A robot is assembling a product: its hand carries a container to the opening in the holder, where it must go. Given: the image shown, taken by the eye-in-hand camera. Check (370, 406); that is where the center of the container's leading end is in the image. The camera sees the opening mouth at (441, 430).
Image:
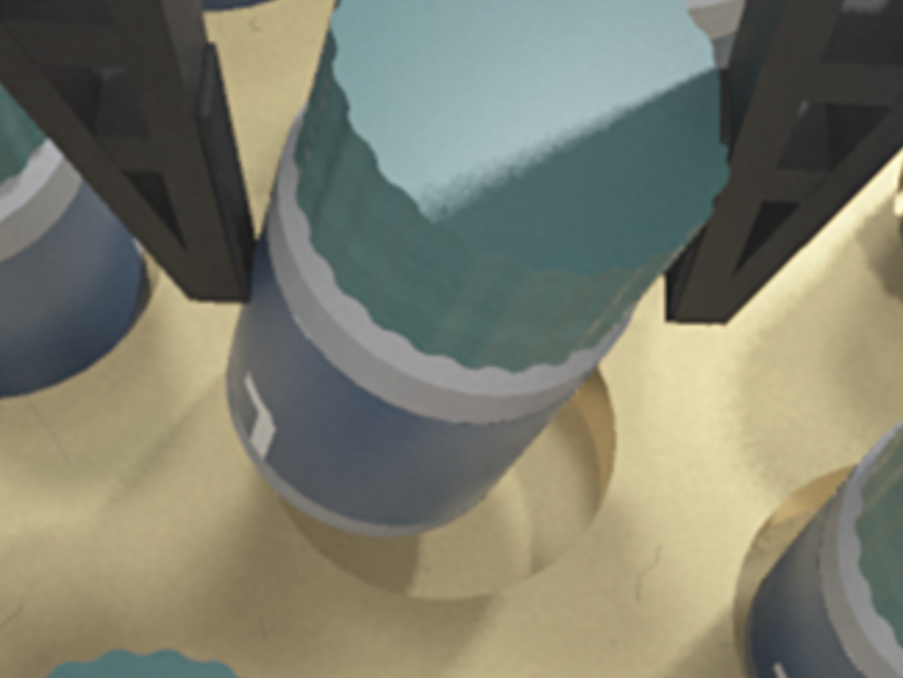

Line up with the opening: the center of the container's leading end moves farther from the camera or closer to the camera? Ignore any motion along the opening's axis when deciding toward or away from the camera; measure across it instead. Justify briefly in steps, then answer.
Leading end at (370, 406), opening at (441, 430)
Gap along the axis ≈ 3.1 mm
Pushed straight in, it lands at (371, 421)
Its miss has a component of 10.0 px farther from the camera
Scale that way ≈ 9.8 px/mm
Offset = 10.0 / 9.8 = 1.0 mm
Answer: Closer
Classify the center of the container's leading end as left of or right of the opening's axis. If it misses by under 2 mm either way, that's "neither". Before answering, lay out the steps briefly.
Leading end at (370, 406), opening at (441, 430)
Gap along the axis ≈ 3.1 mm
Pushed straight in, it lands at (371, 421)
Its miss has a component of 69.9 px left
Scale that way ≈ 10.62 px/mm
Offset = 69.9 / 10.62 = 6.6 mm
Answer: Left
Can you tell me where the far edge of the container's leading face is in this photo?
(369, 294)
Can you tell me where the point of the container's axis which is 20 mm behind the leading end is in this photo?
(430, 292)
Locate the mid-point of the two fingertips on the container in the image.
(460, 283)
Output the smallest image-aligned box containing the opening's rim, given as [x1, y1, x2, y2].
[264, 273, 616, 599]
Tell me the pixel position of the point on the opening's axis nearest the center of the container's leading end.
(442, 416)
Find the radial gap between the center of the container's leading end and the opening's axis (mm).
6.7
